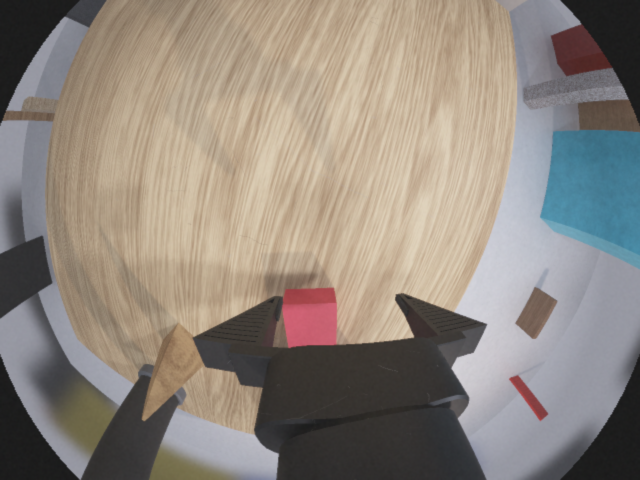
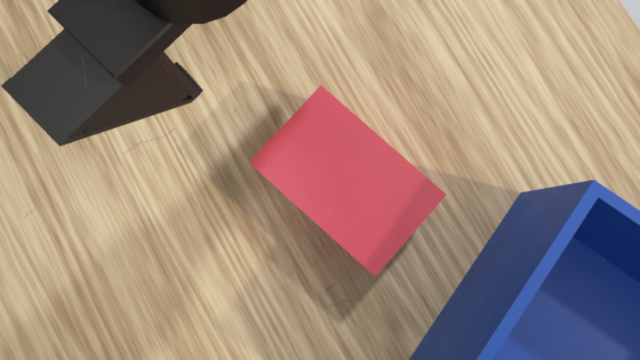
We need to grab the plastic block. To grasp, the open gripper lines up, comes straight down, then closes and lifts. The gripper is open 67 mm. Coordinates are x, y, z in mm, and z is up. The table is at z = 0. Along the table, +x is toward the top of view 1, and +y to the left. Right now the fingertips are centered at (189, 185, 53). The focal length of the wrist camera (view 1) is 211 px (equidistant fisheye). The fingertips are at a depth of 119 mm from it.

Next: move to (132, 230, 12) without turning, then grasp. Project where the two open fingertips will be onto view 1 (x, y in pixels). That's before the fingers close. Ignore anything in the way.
(245, 325) and (319, 328)

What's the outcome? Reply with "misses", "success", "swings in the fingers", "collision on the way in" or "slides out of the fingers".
collision on the way in
